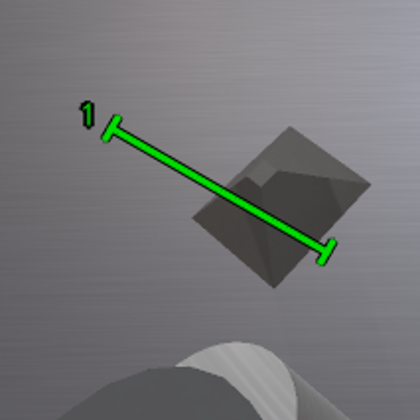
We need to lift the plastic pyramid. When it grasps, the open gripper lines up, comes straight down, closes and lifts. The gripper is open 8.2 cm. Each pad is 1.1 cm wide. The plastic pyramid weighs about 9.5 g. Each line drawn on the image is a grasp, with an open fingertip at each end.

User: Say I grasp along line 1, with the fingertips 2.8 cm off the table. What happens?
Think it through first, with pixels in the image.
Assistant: Open fingertips: (111, 128) and (326, 252)
Way in: clear.
Between the pads: nothing. They close 1.3 cm short of it.
Answer: The fingers miss it, and close on air.
